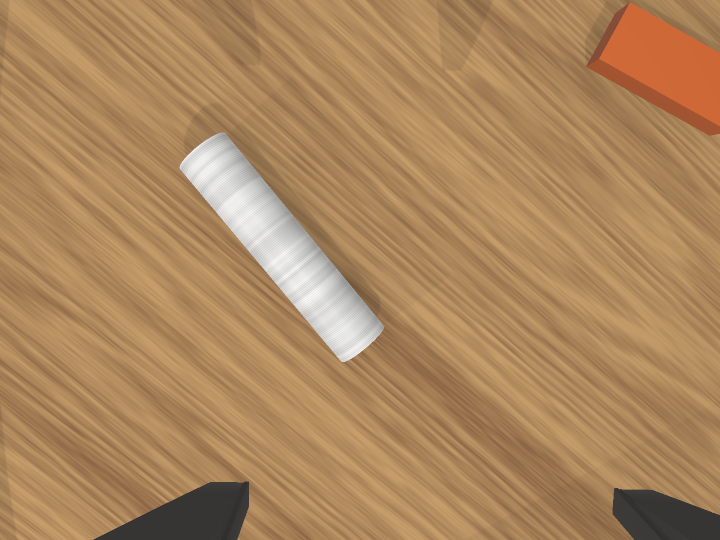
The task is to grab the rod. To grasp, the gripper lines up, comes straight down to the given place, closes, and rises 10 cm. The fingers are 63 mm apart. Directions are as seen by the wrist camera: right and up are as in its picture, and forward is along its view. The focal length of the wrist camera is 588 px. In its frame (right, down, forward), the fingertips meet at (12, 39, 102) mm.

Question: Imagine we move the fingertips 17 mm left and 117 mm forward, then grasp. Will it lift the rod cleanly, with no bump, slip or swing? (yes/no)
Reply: no

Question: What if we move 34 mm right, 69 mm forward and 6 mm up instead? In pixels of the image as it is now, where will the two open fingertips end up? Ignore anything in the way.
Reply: (411, 383) and (627, 388)
